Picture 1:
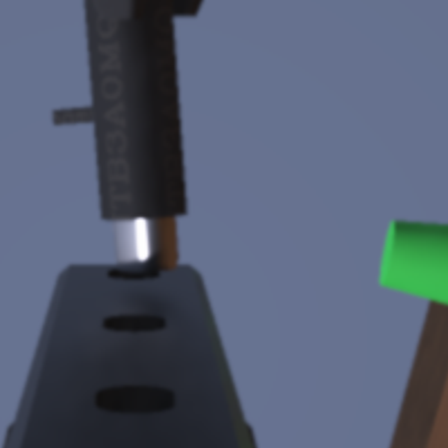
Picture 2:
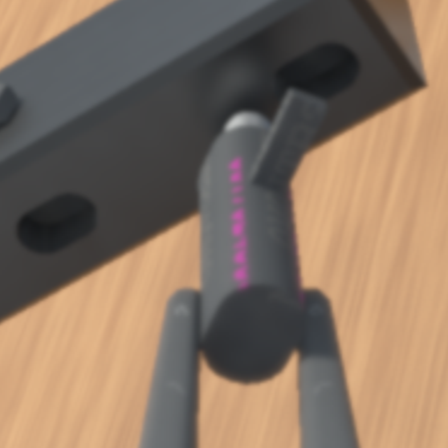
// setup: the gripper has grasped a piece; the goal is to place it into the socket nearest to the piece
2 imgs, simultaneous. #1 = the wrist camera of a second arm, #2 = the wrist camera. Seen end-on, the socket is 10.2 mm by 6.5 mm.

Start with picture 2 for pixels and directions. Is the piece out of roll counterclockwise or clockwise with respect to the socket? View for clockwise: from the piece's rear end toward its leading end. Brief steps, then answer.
Across its leading end, its midline runs from x=223, y=137 to x=261, y=150
Matched to the socket, that would run from x=230, y=128 to x=253, y=159
So it's rolled about 34° counterclockwise
Answer: counterclockwise
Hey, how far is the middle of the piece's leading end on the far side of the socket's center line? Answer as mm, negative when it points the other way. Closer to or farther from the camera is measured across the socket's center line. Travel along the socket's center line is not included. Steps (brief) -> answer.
Picture 2: leading end at x=242, y=144, socket at x=315, y=76
Picture 1: leading end at x=147, y=269, socket at x=133, y=273
Let g be the gap along the axis, d the offset away from picture 2's camera, and s the offset to the right in picture 2
s ≈ -8.6 mm
In picture 2 it looks 6.3 mm out along the axis: 0.51 g + 0.86 d + 0.04 s = 6.3
In picture 1 it looks 0.5 mm out along the axis: 0.99 g - 0.07 d + 0.13 s = 0.5
Solving: g = 2.1 mm, d = 6.5 mm
Answer: 6.5
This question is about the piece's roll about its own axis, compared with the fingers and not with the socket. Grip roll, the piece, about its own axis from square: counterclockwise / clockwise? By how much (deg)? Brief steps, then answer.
Across its leading end, its midline runs from x=223, y=137 to x=261, y=150
Square in the fingers, that would run from x=221, y=144 to x=262, y=143
So it's rolled about 23° clockwise
Answer: clockwise, 23°
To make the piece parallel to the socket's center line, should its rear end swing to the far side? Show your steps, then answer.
If it were straight, the piece would be seen about 32° from end-on
It's seen about 27° from end-on
Its rear end leans 32 - 27 = 5° to the near side, so its leading end points to the far side
Answer: yes
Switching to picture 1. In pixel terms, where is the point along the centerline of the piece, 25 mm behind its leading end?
x=131, y=51
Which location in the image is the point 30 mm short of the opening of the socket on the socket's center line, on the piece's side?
x=133, y=25
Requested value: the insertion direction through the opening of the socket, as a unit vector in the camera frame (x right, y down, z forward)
[0.00, 0.98, 0.19]
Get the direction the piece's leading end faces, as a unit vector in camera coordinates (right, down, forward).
[0.08, 0.99, 0.14]
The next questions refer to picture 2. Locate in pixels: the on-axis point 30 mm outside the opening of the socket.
x=335, y=238
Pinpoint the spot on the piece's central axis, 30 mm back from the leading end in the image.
x=250, y=289
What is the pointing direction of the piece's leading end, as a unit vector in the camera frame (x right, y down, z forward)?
[-0.04, -0.48, 0.87]
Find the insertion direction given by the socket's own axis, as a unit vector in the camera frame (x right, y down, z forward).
[-0.03, -0.56, 0.83]
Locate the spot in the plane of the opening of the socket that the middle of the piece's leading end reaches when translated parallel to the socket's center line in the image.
x=241, y=134
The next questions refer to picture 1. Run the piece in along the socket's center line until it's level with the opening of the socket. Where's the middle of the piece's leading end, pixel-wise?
x=147, y=286
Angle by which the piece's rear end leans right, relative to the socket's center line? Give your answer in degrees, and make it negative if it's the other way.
-4
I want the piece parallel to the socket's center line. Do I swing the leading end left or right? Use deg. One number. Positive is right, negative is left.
-4
